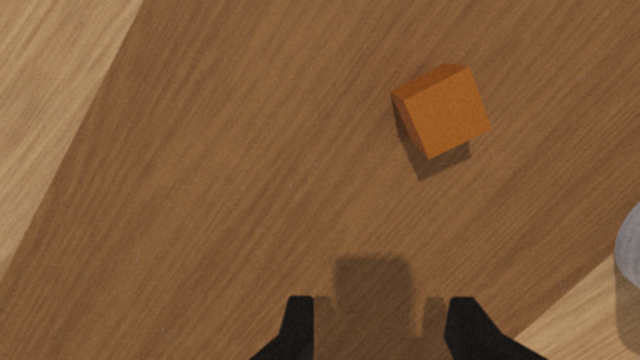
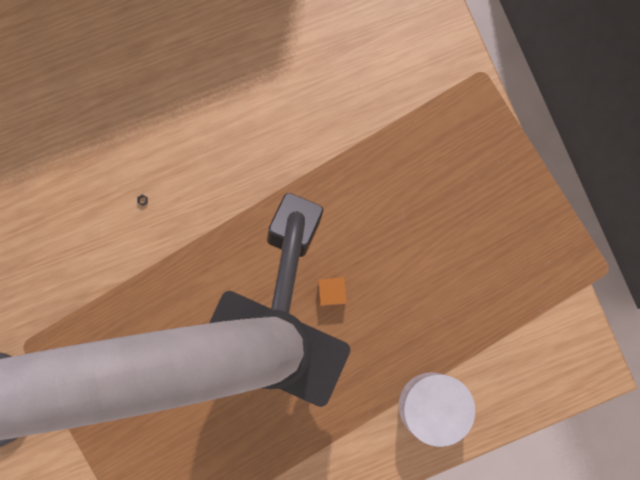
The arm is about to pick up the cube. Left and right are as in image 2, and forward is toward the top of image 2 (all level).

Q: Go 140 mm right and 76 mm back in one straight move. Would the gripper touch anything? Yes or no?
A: Yes
